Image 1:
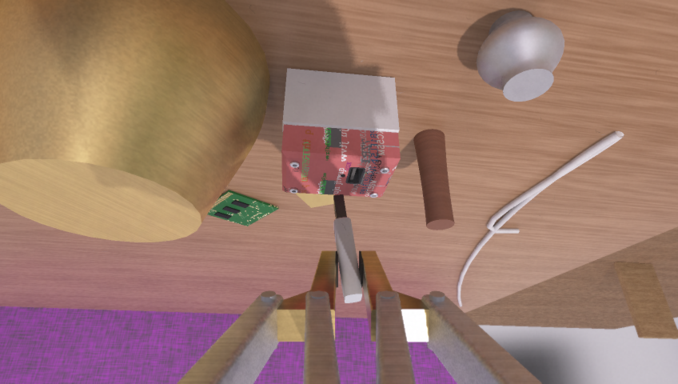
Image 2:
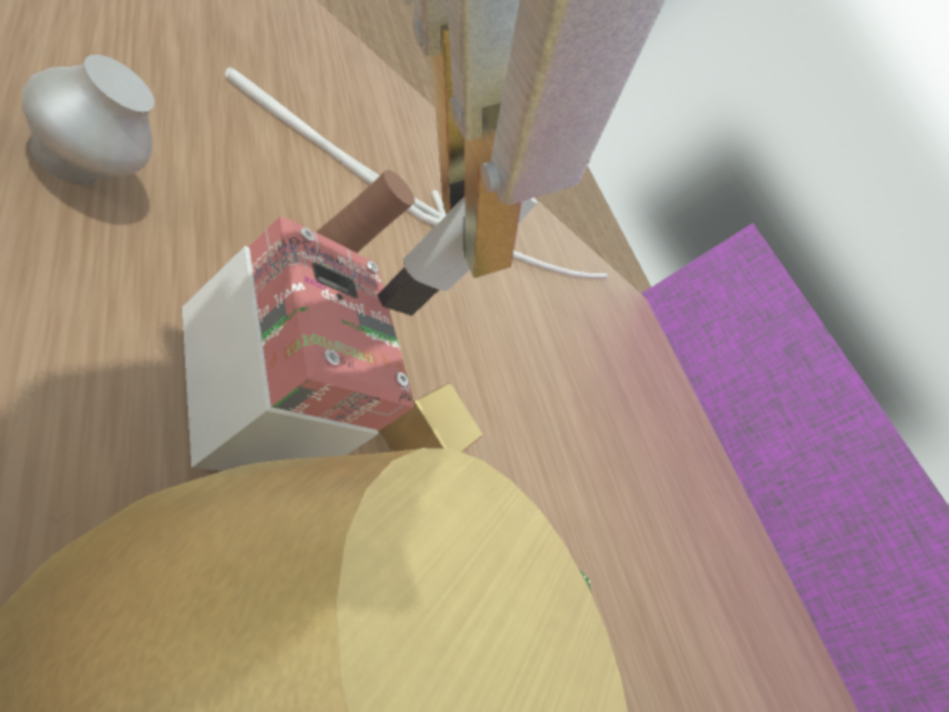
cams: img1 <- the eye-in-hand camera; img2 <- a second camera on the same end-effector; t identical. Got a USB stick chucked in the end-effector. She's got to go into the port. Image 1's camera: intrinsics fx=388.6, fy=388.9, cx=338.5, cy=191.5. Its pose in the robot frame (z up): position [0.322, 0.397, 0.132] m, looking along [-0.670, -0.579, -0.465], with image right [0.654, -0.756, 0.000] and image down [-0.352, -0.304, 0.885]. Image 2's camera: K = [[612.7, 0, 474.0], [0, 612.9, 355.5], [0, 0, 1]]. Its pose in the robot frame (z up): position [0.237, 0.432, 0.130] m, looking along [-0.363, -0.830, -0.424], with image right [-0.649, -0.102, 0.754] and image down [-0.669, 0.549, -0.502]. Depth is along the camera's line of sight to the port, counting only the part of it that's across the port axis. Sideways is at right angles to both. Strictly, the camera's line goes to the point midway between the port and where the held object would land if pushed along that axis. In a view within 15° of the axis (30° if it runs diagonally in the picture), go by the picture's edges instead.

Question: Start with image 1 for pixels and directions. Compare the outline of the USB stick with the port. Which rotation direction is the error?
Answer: Counterclockwise

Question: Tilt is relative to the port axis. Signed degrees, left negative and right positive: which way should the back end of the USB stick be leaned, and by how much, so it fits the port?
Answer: -8°

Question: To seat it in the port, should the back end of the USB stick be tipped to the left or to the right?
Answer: left

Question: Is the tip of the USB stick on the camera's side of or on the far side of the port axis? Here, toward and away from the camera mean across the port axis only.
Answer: far side

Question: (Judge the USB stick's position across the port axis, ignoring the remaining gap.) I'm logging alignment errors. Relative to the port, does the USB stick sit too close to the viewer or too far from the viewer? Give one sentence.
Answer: It sits too far from the viewer.
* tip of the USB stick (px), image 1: (338, 200)
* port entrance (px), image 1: (355, 175)
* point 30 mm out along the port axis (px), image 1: (356, 241)
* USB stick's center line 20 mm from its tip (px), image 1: (344, 241)
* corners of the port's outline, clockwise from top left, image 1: (351, 168), (363, 168), (358, 183), (347, 182)
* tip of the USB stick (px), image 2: (394, 306)
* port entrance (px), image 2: (335, 280)
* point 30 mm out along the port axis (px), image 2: (419, 209)
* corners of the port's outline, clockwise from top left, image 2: (314, 264), (352, 281), (355, 296), (317, 279)
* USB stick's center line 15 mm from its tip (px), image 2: (432, 268)
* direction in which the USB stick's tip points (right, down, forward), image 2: [-0.70, 0.61, 0.36]
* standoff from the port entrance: 5 mm
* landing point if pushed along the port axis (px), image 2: (381, 315)
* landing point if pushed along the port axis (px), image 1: (338, 191)
